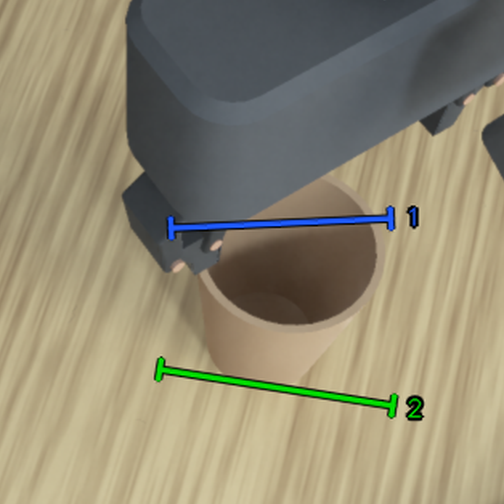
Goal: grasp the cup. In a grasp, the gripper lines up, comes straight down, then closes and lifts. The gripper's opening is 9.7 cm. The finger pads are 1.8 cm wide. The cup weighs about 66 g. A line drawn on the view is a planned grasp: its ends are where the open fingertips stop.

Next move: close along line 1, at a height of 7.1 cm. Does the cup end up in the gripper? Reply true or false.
true
